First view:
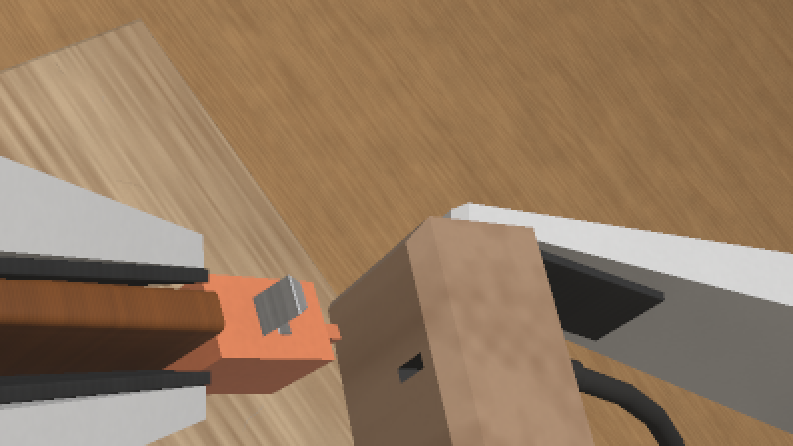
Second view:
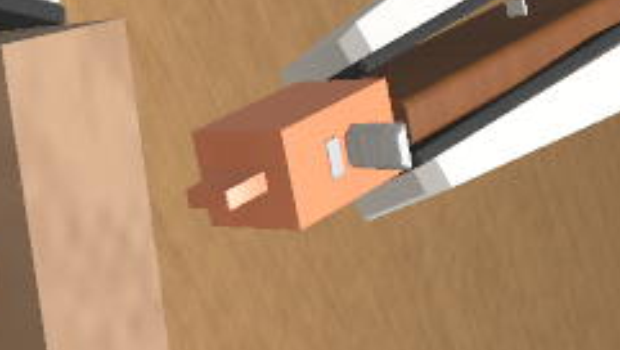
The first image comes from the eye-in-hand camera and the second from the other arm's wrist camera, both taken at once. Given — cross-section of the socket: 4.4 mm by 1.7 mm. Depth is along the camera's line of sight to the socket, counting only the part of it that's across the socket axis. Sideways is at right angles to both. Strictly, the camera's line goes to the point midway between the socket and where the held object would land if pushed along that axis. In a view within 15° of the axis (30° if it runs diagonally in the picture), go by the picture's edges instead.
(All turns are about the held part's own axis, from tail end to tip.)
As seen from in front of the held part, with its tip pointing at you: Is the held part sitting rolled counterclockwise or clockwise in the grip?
Clockwise
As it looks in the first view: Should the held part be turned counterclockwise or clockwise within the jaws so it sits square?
Clockwise
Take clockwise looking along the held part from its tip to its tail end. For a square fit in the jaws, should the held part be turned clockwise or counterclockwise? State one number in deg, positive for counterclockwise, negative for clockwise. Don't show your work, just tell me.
22
